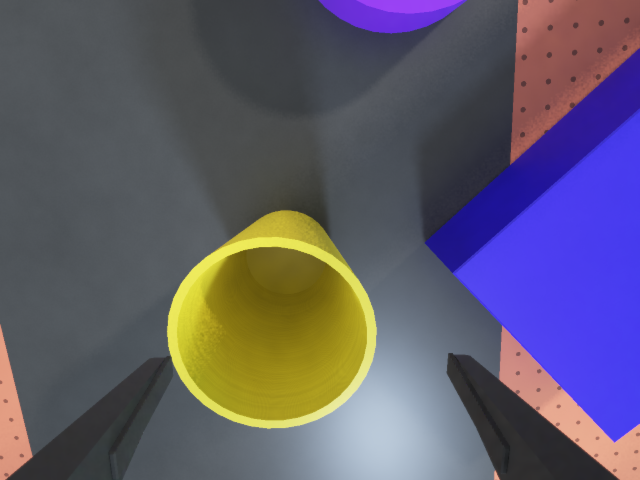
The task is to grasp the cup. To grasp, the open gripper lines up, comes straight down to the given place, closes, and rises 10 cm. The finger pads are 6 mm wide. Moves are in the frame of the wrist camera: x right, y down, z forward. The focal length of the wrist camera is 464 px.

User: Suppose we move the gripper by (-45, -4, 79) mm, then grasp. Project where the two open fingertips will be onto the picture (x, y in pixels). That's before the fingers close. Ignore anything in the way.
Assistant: (126, 306) and (292, 305)

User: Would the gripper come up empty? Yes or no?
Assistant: No
